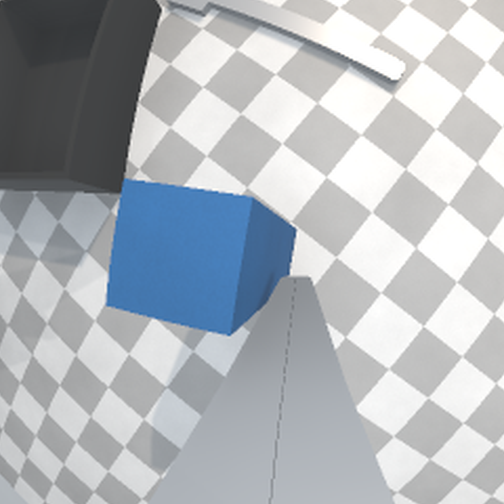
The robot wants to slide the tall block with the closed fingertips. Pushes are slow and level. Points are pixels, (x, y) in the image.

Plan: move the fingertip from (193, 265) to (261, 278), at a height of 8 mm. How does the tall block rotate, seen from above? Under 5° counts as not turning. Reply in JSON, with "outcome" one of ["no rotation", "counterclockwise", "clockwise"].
{"outcome": "counterclockwise"}
